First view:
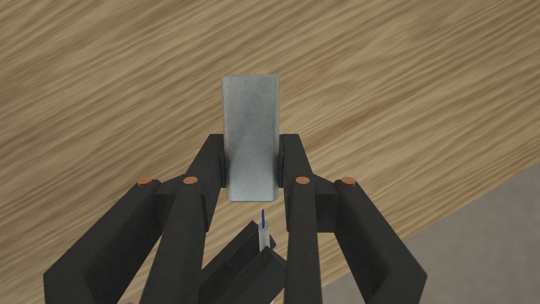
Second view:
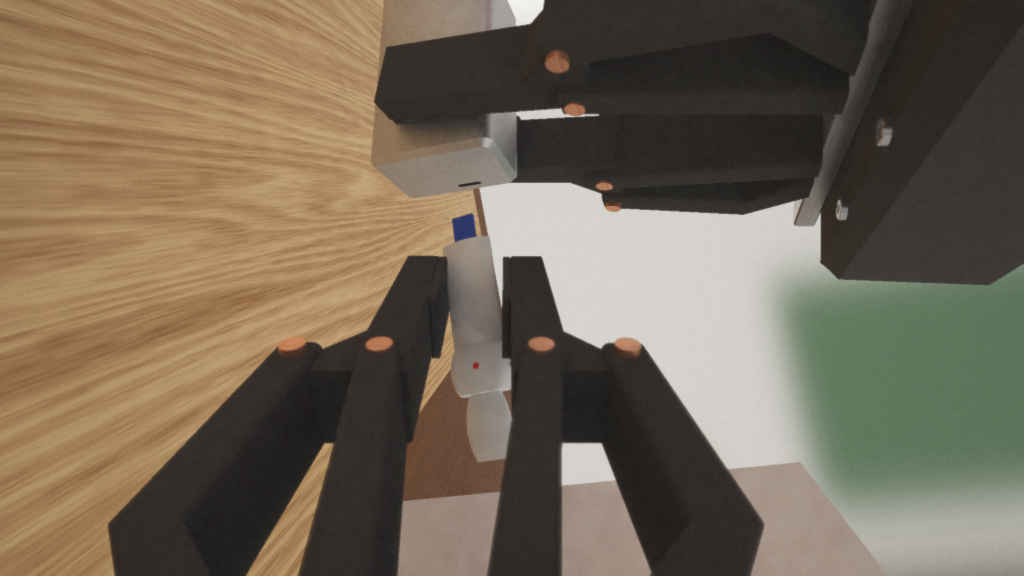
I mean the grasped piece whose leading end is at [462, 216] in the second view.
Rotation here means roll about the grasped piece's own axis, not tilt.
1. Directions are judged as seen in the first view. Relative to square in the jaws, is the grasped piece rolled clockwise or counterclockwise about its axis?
Clockwise
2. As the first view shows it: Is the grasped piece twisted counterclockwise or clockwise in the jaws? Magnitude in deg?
Clockwise, 21°
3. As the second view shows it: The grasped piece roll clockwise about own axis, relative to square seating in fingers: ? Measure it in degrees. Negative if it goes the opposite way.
-21
